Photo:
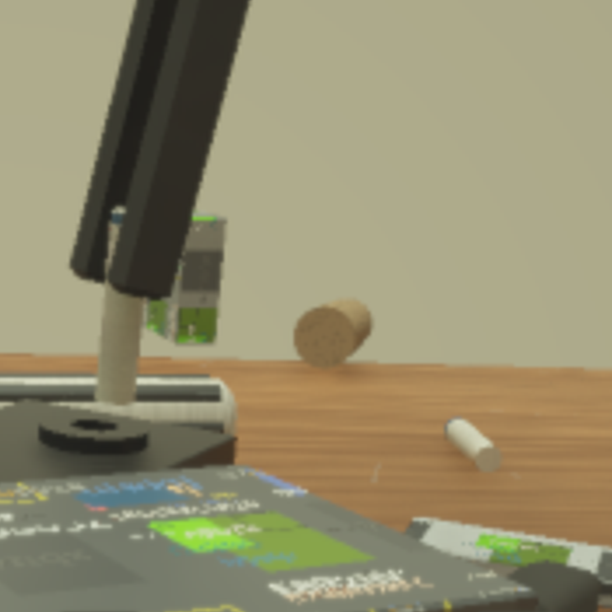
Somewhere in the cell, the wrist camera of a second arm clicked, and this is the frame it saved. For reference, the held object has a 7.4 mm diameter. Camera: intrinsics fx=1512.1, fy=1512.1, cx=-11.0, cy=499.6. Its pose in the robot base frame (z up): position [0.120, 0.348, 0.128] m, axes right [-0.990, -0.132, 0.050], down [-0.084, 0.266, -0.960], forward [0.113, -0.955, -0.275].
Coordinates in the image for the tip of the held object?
(114, 400)

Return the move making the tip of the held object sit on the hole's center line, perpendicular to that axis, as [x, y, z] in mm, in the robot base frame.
[4.1, -12.6, 0.0]

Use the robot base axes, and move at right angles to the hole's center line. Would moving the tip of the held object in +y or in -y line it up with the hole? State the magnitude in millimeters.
Can't tell exactly from this view: probably between 18 mm -y and 5 mm -y. A closer look or another angle would help.

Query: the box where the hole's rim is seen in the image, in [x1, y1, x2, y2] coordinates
[70, 419, 118, 431]

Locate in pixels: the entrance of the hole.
(94, 425)

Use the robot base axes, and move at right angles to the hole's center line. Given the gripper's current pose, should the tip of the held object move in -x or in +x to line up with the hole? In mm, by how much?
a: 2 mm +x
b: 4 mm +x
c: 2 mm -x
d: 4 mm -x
b

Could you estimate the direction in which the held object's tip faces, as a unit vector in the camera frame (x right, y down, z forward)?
[-0.07, 0.95, 0.31]

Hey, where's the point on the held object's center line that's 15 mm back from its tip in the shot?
(122, 320)

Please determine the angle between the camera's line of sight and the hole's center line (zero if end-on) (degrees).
77 degrees

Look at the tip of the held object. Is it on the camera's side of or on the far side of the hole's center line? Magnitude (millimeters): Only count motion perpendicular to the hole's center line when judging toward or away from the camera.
Can't tell exactly from this view: probably between 20 mm to the camera's side and 7 mm to the camera's side. I'd look again from closer, or from another side.

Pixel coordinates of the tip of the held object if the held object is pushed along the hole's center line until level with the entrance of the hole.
(111, 441)

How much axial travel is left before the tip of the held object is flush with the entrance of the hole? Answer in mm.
8 mm

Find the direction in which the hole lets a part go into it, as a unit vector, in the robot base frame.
[0.00, 0.00, -1.00]

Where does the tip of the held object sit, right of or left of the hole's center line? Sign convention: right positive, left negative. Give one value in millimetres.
4

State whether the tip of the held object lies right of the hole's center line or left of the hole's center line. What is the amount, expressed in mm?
right, 4 mm
